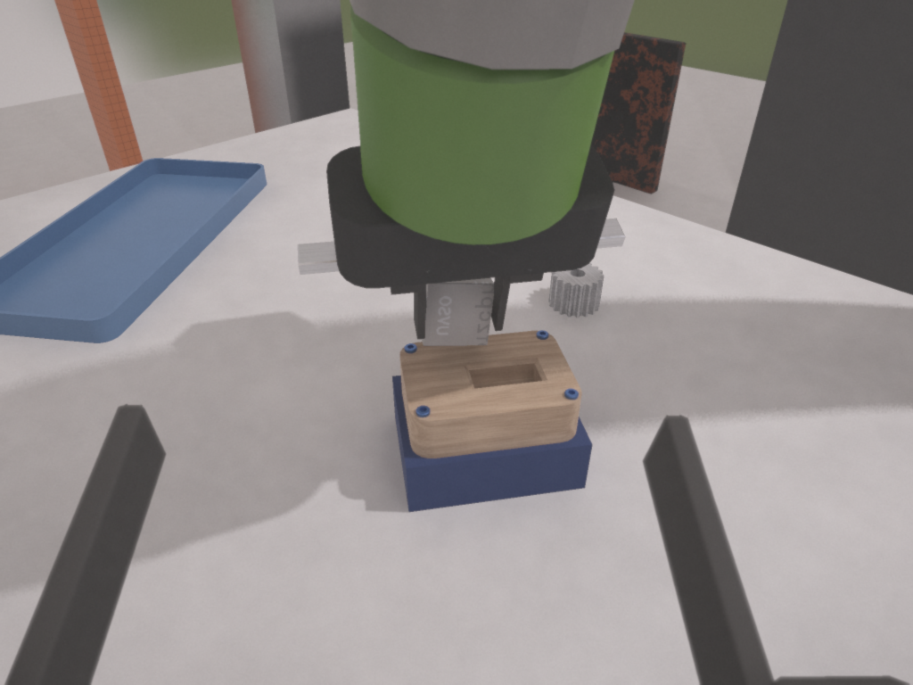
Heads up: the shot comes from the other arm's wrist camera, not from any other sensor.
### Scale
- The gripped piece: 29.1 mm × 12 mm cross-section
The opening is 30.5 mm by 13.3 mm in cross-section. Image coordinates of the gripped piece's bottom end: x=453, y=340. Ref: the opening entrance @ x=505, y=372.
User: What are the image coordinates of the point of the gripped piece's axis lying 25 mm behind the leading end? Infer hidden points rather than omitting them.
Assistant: x=458, y=289
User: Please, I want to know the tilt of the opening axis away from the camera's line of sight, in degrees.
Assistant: 52°
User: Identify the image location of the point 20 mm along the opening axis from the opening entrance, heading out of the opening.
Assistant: x=507, y=335
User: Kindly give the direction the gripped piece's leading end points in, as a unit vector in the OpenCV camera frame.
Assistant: [-0.09, 0.89, 0.45]
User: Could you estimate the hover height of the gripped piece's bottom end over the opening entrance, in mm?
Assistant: 7.6 mm
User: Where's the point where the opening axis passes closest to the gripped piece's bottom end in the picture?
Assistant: x=506, y=359
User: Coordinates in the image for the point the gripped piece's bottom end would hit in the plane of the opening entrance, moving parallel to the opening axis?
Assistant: x=453, y=353
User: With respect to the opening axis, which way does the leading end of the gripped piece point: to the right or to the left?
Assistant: Left
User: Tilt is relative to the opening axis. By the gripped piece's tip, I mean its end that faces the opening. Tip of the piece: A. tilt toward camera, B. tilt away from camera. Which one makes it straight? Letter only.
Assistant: B
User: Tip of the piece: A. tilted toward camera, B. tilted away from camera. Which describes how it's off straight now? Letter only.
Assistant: A
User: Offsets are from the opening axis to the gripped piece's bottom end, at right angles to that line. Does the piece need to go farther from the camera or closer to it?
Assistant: Closer to the camera, by 13.0 mm.
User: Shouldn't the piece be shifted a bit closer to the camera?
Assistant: Yes
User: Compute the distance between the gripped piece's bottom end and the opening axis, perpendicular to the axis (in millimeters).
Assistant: 27.2 mm
